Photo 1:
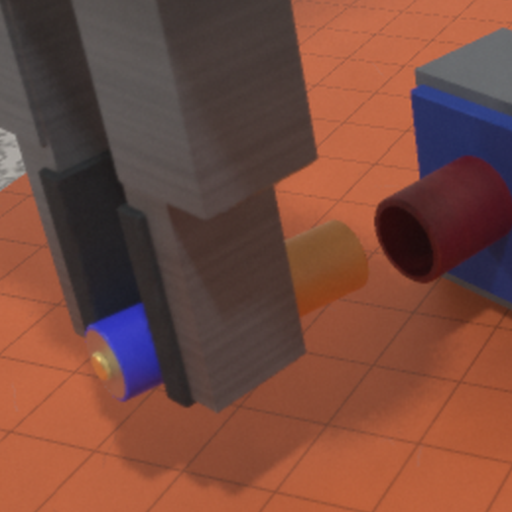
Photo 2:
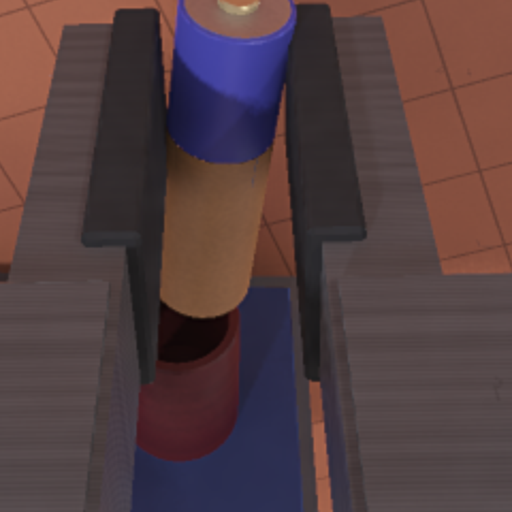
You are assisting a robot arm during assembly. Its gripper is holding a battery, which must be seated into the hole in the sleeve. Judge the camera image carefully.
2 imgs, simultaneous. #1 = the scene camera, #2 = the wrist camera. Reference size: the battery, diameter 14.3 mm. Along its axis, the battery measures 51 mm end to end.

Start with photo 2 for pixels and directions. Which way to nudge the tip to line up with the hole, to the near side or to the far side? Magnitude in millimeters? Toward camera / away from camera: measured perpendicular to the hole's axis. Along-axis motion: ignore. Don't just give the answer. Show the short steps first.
Photo 2: tip at [200, 276], hole at [178, 318]
Photo 1: tip at [347, 253], hole at [405, 241]
Let g be the gap along the axis, d the offset away from photo 2's camera, and s the offset to the right in photo 2
s ≈ 3.3 mm
In photo 2 it looks 5.6 mm out along the axis: 0.62 g + 0.79 d - 0.01 s = 5.6
In photo 1 it looks -3.7 mm across the axis (down is positive): 0.81 d - 0.59 s = -3.7
Solving: g = 11.8 mm, d = -2.2 mm
Answer: 2.2 mm to the far side

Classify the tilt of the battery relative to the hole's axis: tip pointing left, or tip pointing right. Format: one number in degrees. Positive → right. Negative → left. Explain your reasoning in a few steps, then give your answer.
Tip at [200, 276]
30 mm back along its center line: [220, 126]
If it were straight, that would be at [199, 120]
The difference has a component of 21.3 px right
At about 7.66 px/mm, that's 21.3 / 7.66 = 2.8 mm
Its rear end leans asin(2.8 / 30) = 5° that way, so its tip points left
Answer: -5

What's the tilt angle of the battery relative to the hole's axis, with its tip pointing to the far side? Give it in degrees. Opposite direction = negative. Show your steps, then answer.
If it were straight, the battery would be seen about 40° from end-on
It's seen about 39° from end-on
Its rear end leans 40 - 39 = 1° to the near side, so its tip points to the far side
Answer: 1

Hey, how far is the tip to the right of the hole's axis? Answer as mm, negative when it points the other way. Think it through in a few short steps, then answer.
Tip at [200, 276], hole at [178, 318]
Gap along the axis ≈ 11.8 mm
Pushed straight in, it lands at [200, 330]
Its miss has a component of 21.8 px right
Scale that way ≈ 6.57 px/mm
Offset = 21.8 / 6.57 = 3.3 mm
Answer: 3.3
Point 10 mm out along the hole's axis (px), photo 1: [368, 263]
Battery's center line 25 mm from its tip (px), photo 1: [234, 305]
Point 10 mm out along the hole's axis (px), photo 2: [177, 273]
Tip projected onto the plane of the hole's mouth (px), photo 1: [392, 227]

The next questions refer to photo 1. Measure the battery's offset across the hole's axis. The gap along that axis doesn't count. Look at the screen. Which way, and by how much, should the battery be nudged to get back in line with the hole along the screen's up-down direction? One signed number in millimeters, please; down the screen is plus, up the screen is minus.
+3.7 mm
